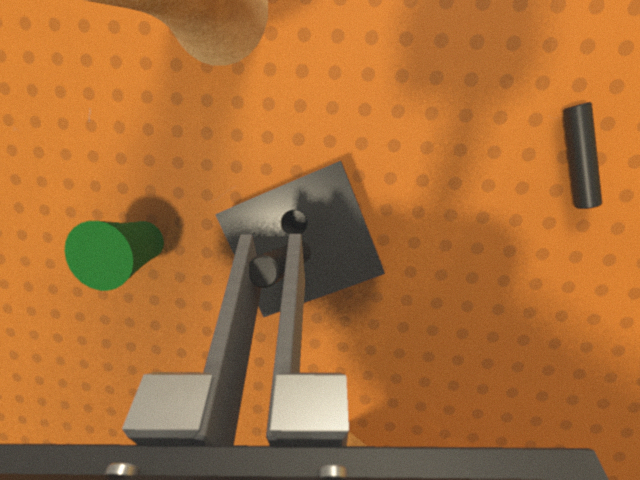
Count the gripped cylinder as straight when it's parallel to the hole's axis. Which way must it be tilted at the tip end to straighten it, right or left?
left
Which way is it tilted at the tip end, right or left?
right
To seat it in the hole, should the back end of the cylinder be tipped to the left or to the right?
right
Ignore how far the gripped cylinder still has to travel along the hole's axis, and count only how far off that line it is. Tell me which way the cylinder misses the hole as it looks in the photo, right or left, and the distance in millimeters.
Right, 3.9 millimeters
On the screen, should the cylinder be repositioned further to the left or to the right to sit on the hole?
It should be repositioned further to the left.
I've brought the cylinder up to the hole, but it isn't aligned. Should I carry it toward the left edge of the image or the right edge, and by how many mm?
The left edge, 3.9 mm
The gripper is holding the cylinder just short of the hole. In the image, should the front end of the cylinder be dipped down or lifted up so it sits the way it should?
up
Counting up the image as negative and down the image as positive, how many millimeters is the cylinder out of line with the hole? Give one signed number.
+9.7 mm
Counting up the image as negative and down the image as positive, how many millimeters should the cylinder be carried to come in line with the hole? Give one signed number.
-9.7 mm
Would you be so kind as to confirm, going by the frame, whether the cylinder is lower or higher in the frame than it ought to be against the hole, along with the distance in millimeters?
Lower, 9.7 mm
